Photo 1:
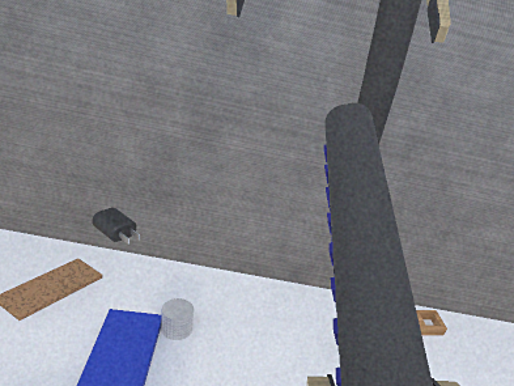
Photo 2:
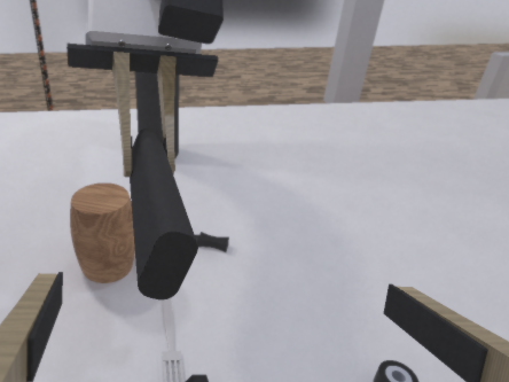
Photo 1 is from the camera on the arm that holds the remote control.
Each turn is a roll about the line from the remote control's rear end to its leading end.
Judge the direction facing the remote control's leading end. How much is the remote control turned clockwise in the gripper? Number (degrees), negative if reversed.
17
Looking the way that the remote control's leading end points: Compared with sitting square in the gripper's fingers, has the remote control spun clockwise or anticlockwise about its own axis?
anticlockwise
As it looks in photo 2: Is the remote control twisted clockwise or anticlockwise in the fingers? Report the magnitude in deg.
17° clockwise
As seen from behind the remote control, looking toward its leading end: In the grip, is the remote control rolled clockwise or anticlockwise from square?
anticlockwise
